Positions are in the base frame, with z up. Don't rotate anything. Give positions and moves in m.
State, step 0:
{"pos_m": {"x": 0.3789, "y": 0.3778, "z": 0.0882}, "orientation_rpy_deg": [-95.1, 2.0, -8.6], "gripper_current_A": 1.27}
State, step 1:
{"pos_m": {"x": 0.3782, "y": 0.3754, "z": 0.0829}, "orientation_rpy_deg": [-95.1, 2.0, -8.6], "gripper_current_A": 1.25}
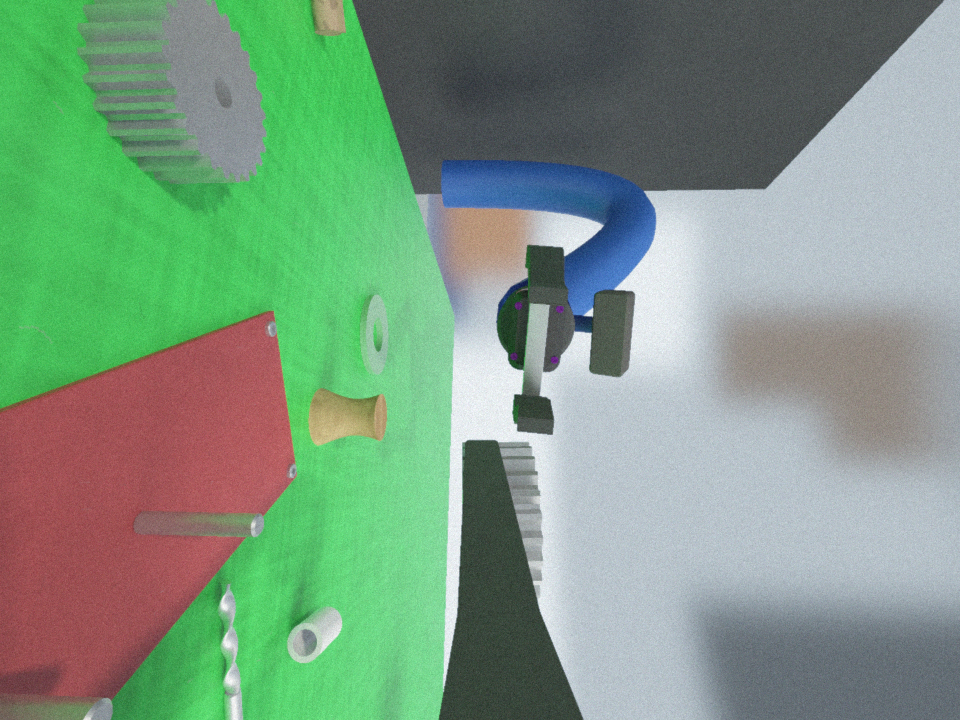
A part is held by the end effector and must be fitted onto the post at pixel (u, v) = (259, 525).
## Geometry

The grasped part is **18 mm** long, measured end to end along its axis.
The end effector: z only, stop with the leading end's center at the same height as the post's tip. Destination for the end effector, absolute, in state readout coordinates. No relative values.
{"x": 0.3782, "y": 0.3754, "z": 0.0388}
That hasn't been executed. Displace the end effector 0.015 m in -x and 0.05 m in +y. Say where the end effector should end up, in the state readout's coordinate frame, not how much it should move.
{"x": 0.3632, "y": 0.4254, "z": 0.0829}
